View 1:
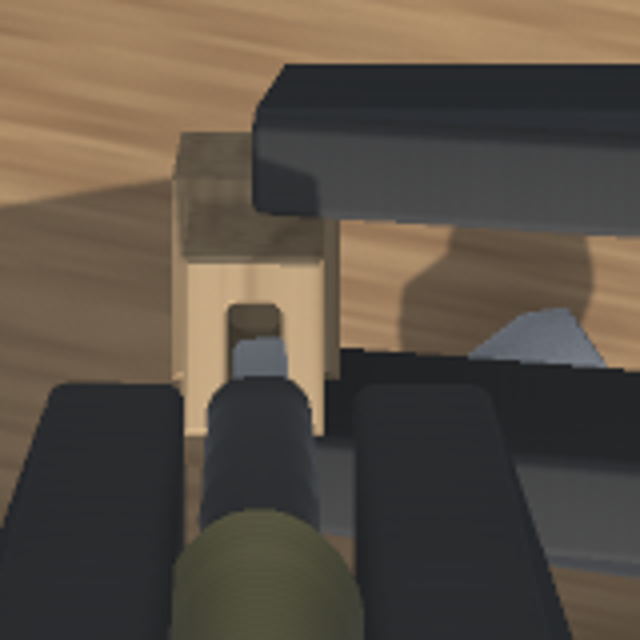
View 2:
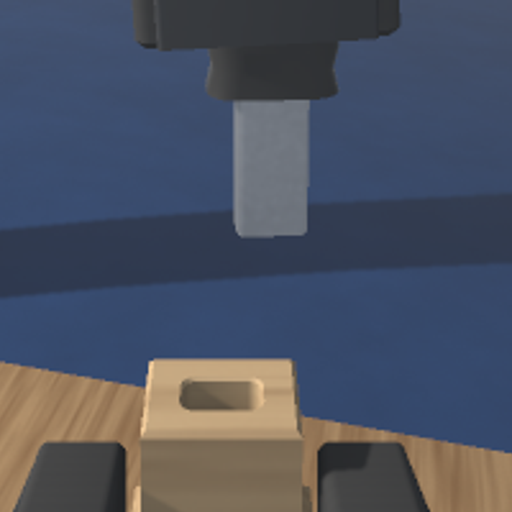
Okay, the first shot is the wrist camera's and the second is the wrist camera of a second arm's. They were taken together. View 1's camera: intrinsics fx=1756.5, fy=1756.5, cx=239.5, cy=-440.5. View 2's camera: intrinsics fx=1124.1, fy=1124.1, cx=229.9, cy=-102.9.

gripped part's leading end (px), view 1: [263, 381]
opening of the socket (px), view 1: [253, 347]
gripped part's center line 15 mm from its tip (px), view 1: [263, 498]
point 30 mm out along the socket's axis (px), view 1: [245, 575]
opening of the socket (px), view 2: [222, 393]
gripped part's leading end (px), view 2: [270, 226]
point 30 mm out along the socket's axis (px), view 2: [221, 28]
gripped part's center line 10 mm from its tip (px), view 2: [271, 102]
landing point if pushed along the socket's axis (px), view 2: [269, 399]
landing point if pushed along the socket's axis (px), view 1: [265, 293]
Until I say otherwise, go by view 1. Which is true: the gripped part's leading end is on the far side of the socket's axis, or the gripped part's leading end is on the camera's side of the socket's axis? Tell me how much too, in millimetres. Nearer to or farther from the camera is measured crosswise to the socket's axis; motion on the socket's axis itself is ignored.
3.7 mm to the camera's side
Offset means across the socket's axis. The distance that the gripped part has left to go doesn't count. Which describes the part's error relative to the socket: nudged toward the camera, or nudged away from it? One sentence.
It's nudged toward the camera.
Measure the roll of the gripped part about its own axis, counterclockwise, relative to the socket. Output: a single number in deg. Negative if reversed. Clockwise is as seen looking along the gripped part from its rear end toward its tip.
5
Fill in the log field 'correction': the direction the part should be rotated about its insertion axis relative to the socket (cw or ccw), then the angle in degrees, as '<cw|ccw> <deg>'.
cw 5
